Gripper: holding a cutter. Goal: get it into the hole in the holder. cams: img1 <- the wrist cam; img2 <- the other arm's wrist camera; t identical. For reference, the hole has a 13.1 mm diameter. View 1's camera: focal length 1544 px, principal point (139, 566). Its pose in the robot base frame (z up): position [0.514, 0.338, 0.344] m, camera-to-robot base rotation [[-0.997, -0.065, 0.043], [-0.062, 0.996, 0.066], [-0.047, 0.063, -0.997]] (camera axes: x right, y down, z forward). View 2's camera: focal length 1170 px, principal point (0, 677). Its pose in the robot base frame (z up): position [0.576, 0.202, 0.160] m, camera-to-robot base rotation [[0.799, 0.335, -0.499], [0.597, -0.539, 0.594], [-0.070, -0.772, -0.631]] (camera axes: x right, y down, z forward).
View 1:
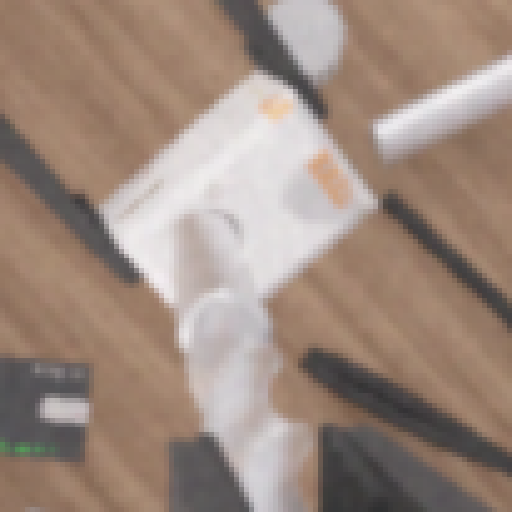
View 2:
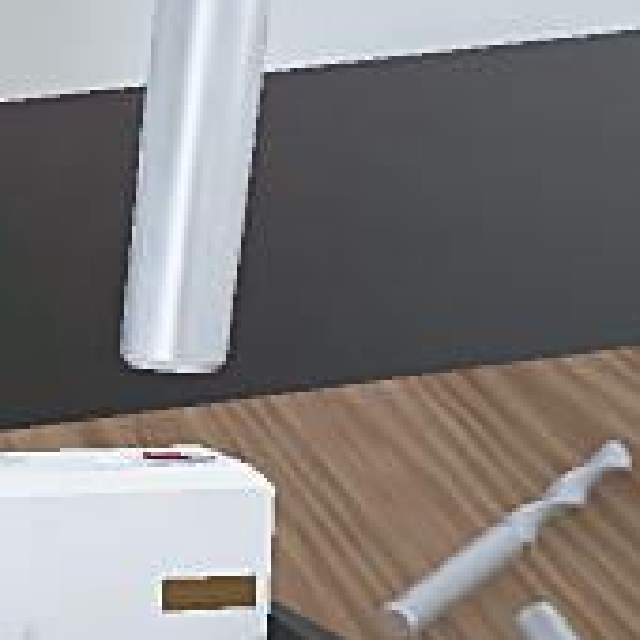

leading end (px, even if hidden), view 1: (200, 244)
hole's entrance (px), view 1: (209, 250)
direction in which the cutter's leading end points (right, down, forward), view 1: [-0.03, -0.41, 0.91]
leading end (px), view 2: (171, 367)
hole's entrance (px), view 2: (155, 458)
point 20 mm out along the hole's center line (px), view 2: (158, 269)
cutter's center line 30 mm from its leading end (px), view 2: (207, 49)
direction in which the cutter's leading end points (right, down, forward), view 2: [-0.07, 0.94, 0.34]
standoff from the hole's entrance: 10.0 mm
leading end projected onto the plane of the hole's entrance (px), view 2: (169, 463)
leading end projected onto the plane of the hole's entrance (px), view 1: (190, 231)
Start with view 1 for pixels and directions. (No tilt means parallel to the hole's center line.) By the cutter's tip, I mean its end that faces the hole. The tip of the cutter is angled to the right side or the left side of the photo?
It is angled to the right side.
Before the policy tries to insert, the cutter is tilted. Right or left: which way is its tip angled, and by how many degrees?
Right, 6 degrees
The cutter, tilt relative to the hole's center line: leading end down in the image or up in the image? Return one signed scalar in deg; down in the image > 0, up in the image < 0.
0
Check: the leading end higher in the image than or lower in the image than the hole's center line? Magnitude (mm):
higher, 3.1 mm
